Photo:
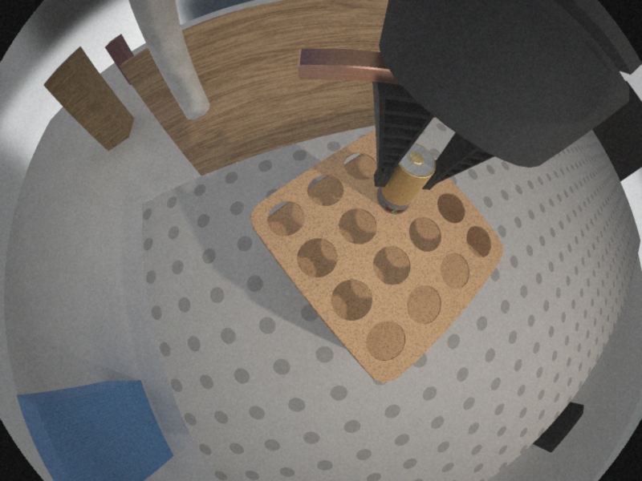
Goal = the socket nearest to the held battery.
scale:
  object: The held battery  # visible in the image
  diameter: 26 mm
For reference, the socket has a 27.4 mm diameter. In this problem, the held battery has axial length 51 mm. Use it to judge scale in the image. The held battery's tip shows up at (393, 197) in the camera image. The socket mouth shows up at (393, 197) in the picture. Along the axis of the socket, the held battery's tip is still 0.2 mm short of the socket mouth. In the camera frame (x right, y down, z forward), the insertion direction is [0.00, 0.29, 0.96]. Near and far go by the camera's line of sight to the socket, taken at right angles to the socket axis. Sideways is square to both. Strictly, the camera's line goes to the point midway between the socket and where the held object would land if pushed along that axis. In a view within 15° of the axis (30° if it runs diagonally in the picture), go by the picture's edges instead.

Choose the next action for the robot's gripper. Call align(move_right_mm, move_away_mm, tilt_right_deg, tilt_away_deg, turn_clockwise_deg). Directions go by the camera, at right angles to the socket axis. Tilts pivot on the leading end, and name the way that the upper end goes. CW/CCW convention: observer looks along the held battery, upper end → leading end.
align(0.0, -0.3, 0, 0, 0)
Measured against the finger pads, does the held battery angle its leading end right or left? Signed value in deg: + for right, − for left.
0
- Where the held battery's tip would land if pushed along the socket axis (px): (393, 197)
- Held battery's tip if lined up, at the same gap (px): (393, 197)
